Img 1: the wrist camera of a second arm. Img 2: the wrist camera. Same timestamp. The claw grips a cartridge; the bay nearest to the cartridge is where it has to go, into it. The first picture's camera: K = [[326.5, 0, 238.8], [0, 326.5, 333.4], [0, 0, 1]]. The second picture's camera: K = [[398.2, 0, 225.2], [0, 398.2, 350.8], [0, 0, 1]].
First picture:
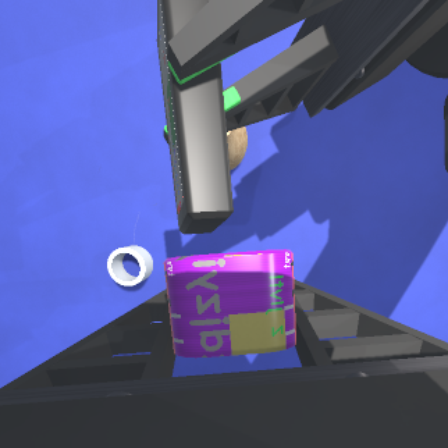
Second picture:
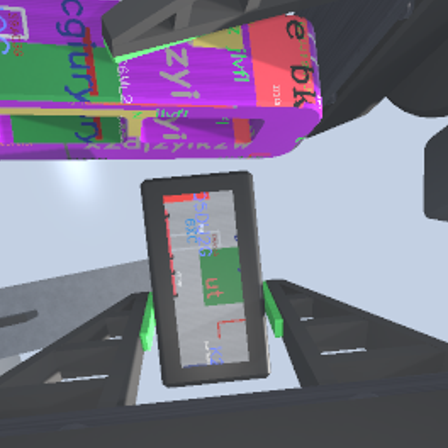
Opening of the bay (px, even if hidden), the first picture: (235, 257)
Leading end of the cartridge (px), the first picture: (203, 227)
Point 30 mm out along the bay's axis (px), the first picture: (226, 137)
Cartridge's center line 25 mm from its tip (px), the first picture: (192, 126)
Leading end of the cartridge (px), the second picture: (196, 181)
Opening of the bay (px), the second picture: (202, 131)
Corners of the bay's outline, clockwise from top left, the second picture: (142, 116), (267, 118), (251, 143), (139, 143)
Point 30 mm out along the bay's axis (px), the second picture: (217, 256)
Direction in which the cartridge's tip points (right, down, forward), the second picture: [-0.10, -0.99, -0.06]
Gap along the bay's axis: 8.6 mm
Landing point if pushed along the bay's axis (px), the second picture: (192, 147)
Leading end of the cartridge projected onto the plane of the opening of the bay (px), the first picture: (206, 259)
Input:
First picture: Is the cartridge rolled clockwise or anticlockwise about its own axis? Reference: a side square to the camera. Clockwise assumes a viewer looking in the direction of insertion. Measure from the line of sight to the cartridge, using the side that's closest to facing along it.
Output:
Anticlockwise
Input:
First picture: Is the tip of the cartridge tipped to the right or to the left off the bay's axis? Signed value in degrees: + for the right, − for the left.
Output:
1
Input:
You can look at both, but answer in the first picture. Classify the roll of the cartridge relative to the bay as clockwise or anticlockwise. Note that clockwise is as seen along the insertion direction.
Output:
Anticlockwise
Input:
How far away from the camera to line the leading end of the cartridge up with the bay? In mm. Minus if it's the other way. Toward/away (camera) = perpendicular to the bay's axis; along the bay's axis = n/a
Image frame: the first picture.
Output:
-1.1
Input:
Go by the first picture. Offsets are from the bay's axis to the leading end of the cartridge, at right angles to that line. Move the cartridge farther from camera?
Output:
No
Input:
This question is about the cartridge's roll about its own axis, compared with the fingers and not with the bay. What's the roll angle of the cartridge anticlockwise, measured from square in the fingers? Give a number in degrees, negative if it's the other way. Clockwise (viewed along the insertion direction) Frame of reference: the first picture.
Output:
0
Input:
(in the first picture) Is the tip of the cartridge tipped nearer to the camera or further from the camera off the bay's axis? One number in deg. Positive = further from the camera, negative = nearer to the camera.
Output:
-1
